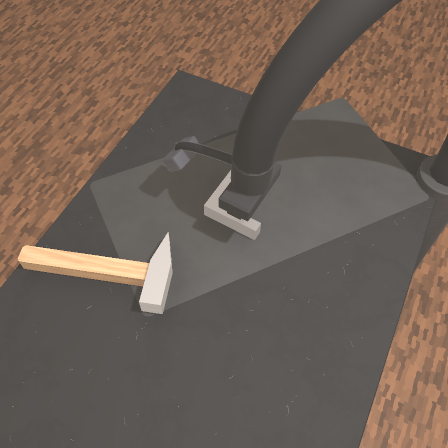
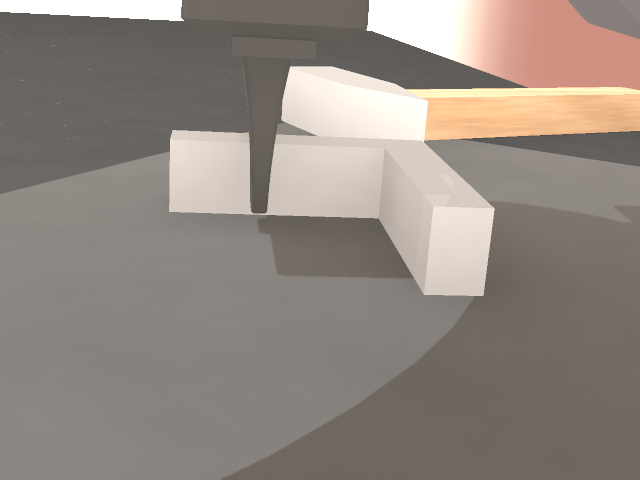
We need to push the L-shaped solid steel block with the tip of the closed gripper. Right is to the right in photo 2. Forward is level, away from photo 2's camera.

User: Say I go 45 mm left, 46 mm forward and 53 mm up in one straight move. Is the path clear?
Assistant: No.
